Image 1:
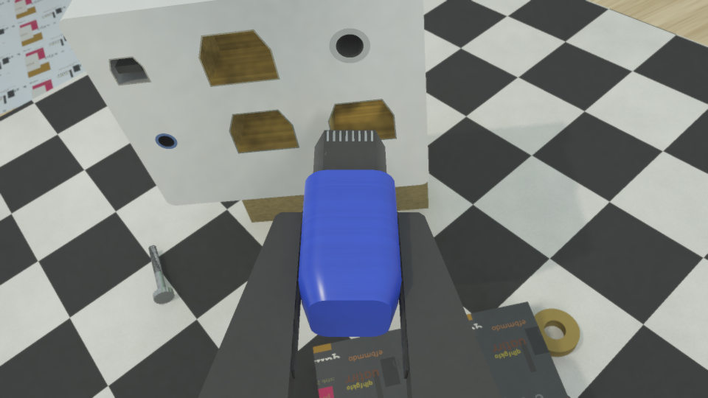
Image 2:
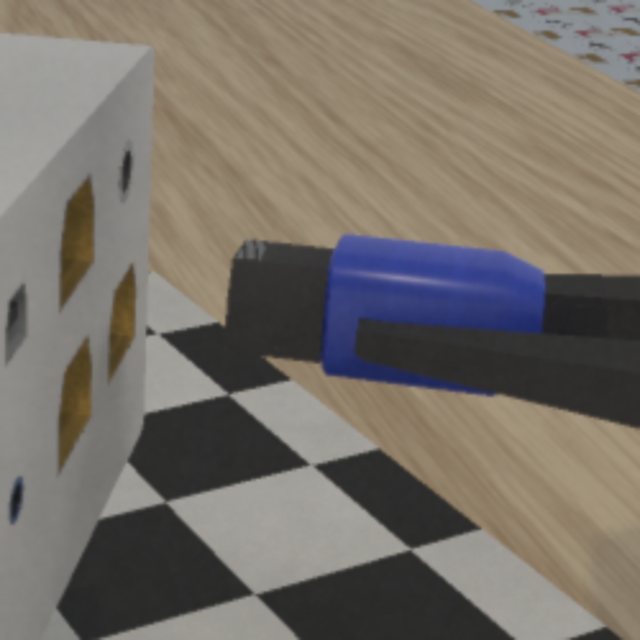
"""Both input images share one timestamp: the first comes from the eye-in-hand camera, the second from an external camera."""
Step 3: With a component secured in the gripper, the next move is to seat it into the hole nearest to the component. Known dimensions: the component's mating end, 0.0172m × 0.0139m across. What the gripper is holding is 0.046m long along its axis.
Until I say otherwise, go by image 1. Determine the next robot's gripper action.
Roll the component 8 deg anticlockwise, as seen from its back end. Move the component 3 mm to the right and 8 mm further from the camera. Then push it straight in.
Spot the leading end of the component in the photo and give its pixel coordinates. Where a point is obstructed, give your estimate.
(349, 150)
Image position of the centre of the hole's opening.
(361, 122)
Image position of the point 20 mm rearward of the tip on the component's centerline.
(349, 214)
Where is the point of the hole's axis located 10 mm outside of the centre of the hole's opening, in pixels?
(362, 147)
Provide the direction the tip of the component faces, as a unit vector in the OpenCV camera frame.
[0.00, -0.78, 0.63]
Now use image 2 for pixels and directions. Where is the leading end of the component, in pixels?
(235, 291)
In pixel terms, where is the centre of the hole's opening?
(122, 318)
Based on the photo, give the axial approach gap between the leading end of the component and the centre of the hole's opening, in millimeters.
18
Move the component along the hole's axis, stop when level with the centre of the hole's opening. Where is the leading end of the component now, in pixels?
(120, 277)
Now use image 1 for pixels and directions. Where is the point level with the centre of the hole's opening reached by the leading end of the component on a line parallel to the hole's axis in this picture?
(349, 100)
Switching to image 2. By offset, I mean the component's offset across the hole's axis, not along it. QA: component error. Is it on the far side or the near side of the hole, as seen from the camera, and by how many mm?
Near side, 5 mm
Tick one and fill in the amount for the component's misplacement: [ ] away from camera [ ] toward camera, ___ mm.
Toward camera, 5 mm
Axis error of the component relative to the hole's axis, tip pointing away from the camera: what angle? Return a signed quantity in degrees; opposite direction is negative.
0
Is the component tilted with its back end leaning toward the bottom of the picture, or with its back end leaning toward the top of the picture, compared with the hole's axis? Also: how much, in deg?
0 deg
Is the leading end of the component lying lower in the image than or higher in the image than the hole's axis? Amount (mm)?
6 mm higher
